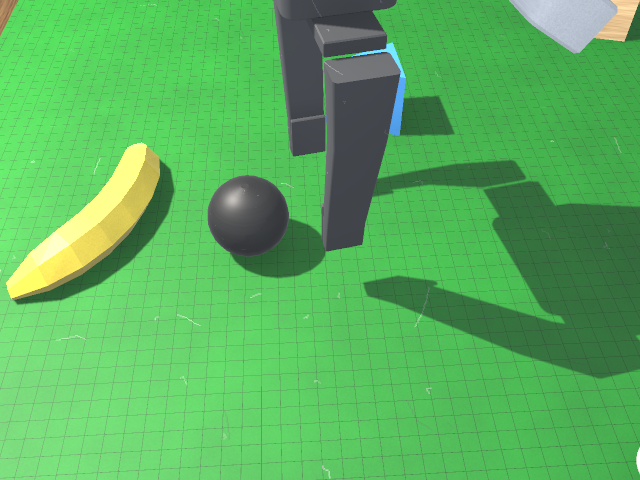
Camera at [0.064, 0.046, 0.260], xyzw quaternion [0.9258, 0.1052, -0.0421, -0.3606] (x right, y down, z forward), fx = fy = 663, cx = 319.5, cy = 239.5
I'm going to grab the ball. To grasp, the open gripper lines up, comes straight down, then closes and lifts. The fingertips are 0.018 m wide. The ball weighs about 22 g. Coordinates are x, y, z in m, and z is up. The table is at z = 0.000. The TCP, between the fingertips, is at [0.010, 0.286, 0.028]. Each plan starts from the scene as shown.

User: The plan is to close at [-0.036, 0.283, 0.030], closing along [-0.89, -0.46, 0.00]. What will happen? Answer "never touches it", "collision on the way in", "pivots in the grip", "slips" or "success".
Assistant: slips

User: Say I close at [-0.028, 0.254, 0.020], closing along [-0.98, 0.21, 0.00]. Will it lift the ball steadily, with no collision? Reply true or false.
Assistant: true

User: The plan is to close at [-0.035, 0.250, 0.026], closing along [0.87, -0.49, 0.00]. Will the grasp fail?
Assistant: Yes.

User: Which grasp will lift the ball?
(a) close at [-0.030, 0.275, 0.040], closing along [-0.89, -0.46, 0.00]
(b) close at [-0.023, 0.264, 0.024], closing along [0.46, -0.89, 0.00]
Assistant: (b)

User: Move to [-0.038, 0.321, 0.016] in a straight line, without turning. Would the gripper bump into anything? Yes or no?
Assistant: Yes

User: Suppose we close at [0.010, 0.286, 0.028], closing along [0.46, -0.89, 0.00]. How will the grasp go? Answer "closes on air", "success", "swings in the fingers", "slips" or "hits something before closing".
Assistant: closes on air

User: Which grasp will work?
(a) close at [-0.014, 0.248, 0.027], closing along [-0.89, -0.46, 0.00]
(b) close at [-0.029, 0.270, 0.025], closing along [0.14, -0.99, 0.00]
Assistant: (b)

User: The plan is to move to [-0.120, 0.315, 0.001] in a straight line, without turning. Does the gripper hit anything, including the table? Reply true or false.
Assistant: true

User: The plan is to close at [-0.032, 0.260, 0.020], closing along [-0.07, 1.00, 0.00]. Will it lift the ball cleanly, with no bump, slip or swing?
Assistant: Yes

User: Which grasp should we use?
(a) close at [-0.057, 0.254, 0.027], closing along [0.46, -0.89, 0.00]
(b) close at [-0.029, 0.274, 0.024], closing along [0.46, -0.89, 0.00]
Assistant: (b)
